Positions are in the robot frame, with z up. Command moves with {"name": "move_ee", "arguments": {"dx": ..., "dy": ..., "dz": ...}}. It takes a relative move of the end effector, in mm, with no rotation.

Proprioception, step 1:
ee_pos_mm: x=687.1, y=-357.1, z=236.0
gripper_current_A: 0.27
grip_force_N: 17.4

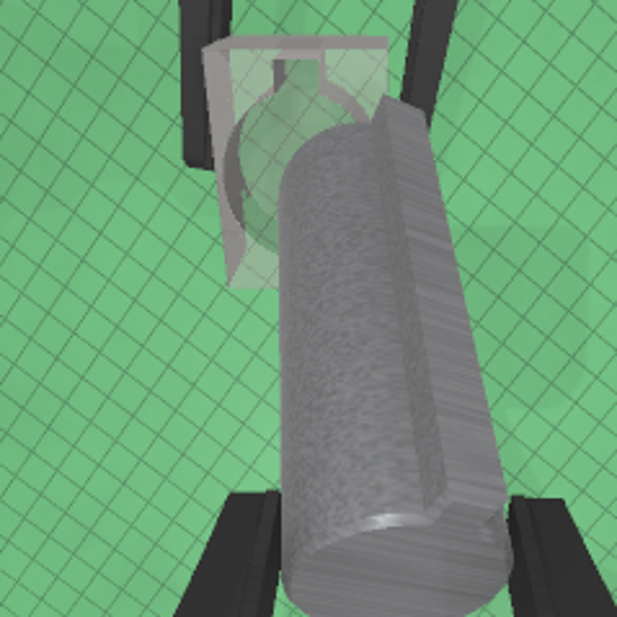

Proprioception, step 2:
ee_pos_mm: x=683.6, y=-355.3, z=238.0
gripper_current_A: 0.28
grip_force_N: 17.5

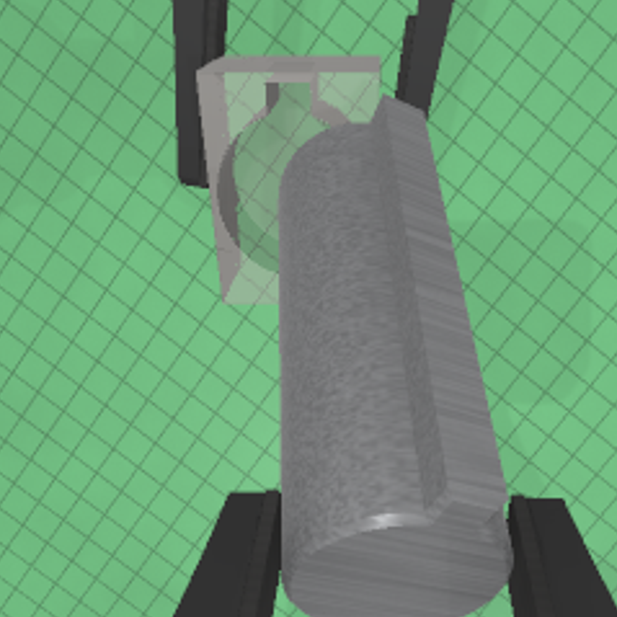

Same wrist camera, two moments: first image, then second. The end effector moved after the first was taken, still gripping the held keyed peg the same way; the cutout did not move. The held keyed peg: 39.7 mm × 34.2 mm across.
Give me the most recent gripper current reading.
0.28 A

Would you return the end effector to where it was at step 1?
{"name": "move_ee", "arguments": {"dx": 3.5, "dy": -1.8, "dz": -2.0}}
